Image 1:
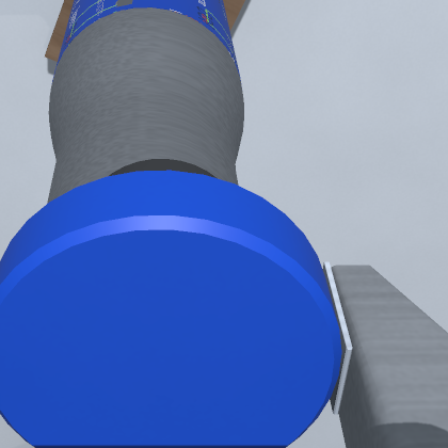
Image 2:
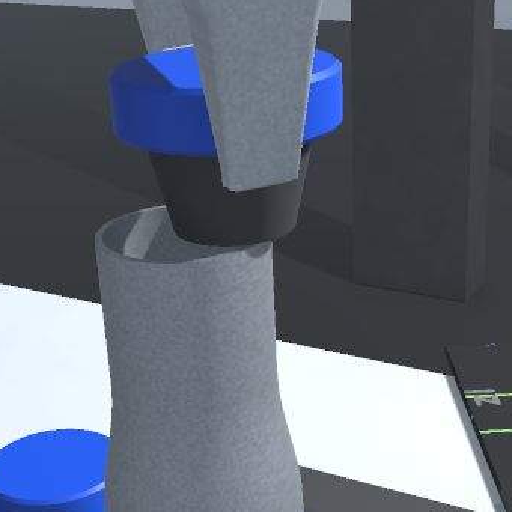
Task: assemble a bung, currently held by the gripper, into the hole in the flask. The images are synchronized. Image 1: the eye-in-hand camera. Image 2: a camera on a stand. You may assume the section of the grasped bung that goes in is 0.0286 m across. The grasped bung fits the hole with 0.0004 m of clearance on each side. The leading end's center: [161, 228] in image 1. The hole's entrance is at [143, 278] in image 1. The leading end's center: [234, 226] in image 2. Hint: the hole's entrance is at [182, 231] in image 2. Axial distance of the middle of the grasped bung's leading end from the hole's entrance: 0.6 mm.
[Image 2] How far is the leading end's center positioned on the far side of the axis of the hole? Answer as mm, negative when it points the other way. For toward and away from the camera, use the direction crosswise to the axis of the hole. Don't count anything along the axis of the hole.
-0.8
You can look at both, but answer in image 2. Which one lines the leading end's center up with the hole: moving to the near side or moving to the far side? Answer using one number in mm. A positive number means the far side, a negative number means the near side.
0.8
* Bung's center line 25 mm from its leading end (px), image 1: [160, 348]
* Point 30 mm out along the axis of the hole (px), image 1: [140, 433]
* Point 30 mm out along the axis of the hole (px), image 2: [169, 65]
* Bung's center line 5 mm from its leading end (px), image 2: [233, 199]
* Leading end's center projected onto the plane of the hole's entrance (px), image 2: [234, 229]
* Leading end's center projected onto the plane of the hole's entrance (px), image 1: [161, 226]
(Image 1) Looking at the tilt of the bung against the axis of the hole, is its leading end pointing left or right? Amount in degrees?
Right, 0.8°
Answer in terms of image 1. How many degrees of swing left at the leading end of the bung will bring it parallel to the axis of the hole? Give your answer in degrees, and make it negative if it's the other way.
0.8
